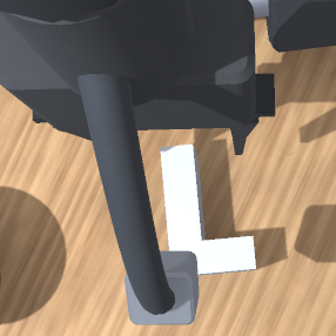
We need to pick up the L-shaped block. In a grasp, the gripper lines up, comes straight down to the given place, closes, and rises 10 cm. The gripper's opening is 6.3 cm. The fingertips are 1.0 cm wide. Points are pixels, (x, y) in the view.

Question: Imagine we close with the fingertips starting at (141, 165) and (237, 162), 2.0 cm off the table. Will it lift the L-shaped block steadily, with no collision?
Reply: Yes
